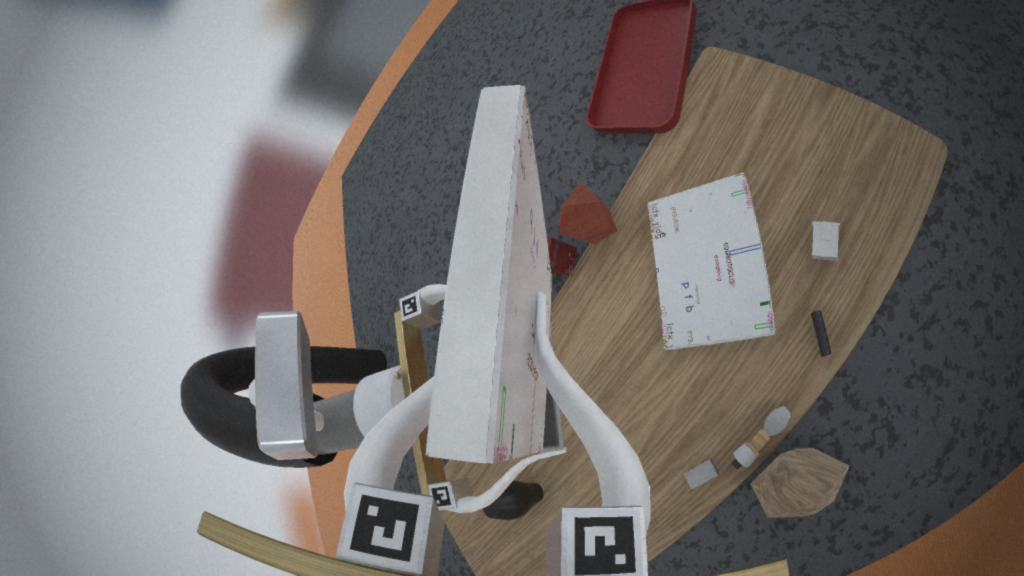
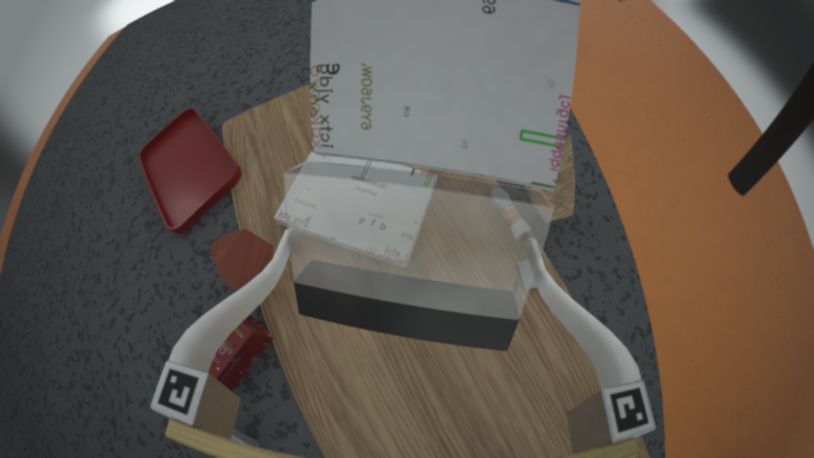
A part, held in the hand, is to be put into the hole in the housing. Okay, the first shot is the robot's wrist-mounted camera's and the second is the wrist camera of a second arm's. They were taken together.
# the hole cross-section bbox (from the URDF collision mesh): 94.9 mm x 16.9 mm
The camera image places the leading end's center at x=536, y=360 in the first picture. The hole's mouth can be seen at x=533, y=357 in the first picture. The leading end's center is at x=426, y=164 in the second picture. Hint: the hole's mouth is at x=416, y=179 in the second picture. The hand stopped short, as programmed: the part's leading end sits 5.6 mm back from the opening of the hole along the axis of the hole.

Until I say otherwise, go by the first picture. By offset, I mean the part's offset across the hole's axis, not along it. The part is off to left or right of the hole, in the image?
Right
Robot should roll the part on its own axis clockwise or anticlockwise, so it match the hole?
anticlockwise
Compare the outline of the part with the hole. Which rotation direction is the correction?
Counterclockwise
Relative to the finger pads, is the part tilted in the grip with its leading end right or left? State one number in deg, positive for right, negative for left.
10
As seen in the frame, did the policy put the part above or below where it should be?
Below
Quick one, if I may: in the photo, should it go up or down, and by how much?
Up, 3.1 mm
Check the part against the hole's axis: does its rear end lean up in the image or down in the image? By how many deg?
Up, 1°
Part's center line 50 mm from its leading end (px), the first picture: x=525, y=333
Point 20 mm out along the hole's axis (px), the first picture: x=532, y=348
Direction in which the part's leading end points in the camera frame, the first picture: [0.14, 0.39, 0.91]
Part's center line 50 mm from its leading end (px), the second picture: x=435, y=23
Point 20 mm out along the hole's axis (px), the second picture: x=421, y=124
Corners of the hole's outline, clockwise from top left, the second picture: x=288, y=172, x=308, y=162, x=538, y=190, x=549, y=205
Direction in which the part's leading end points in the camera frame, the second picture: [-0.05, 0.88, 0.47]
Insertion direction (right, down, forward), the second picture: [-0.08, 0.90, 0.43]
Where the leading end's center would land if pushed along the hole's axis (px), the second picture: x=425, y=179
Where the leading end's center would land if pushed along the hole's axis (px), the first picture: x=536, y=362
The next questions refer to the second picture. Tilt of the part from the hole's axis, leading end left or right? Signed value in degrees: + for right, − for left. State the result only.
1
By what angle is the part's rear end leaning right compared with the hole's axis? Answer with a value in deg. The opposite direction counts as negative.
-1
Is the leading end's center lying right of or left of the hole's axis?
Right
